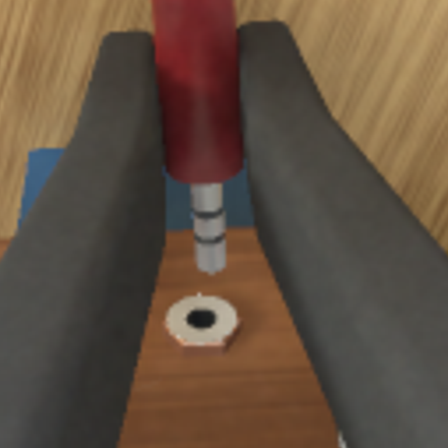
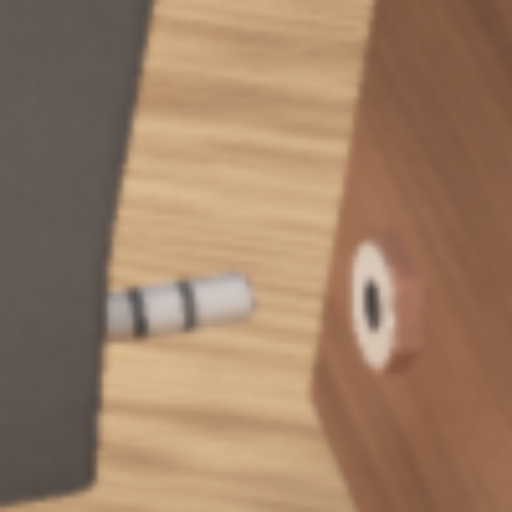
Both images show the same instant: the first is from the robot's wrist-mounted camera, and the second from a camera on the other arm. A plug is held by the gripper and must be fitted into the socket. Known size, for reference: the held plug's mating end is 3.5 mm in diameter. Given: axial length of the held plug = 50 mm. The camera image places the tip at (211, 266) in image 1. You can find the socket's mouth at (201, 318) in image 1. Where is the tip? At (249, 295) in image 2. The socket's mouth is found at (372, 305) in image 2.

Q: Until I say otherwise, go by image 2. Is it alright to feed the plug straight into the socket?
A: Not yet. Swing the plug's tail end 4 degrees up in the image, pivoting on its tip. Move the plug 1.4 mm down in the image. Then push it straight in.
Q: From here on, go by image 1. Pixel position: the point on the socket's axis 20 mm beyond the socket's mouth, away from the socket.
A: (199, 183)
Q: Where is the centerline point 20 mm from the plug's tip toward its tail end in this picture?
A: (201, 117)
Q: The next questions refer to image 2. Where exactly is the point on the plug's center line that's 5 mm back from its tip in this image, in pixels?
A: (178, 306)
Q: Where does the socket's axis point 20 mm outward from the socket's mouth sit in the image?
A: (87, 329)
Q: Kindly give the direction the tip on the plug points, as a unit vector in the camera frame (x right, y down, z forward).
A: [0.95, -0.15, 0.26]
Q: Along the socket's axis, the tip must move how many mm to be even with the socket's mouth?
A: 8.5 mm
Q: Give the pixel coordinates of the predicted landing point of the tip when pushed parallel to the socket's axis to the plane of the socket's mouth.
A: (368, 285)
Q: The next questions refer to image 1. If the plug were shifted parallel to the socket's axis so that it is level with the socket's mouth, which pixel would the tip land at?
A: (212, 322)
